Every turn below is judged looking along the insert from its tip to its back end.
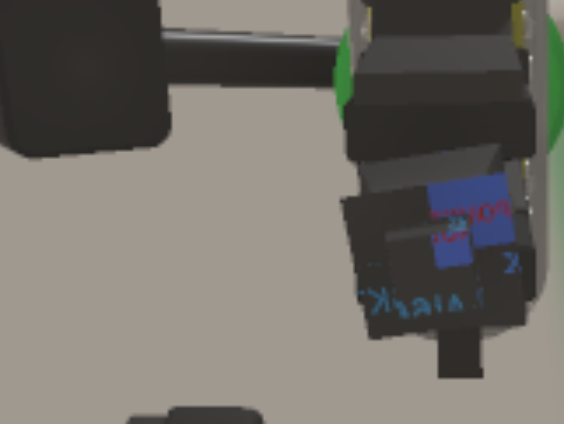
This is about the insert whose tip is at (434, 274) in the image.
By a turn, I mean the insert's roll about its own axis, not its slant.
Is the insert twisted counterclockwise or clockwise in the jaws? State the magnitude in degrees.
Counterclockwise, 7 deg
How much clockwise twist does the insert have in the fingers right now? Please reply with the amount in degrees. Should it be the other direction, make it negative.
-7
